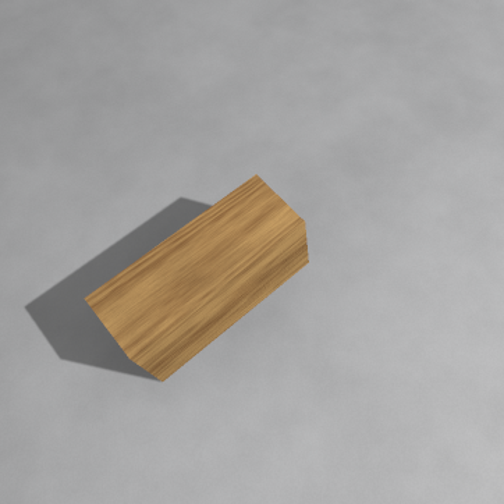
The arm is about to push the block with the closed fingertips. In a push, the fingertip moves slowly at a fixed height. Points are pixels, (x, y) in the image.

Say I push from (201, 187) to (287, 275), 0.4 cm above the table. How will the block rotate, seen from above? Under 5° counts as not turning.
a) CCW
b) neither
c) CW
c
